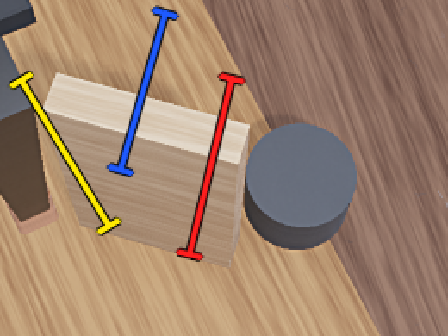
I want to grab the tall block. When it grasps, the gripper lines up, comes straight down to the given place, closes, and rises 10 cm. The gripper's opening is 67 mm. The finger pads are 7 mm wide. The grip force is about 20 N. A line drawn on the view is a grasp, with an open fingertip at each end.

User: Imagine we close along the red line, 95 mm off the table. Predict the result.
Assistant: It's held firmly, and lifts cleanly.
